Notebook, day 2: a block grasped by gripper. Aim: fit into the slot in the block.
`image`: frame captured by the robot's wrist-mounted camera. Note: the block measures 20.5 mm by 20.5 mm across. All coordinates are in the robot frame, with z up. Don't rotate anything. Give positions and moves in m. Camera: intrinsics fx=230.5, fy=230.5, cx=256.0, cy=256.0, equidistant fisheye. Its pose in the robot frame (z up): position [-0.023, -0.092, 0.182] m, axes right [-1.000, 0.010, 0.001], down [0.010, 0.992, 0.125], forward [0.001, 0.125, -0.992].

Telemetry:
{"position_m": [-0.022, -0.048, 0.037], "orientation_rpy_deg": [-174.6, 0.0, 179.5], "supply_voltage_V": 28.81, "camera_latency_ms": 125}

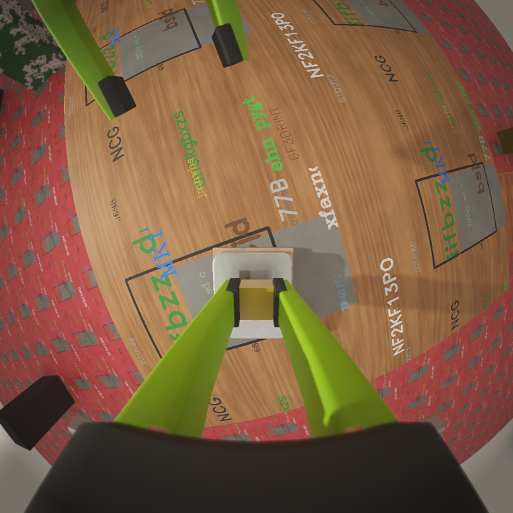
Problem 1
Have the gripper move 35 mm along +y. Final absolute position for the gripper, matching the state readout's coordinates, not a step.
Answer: [-0.022, -0.013, 0.037]

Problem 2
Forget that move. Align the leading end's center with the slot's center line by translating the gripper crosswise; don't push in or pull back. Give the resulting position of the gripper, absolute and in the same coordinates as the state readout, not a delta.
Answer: [-0.022, -0.049, 0.037]

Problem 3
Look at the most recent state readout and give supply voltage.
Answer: 28.81 V
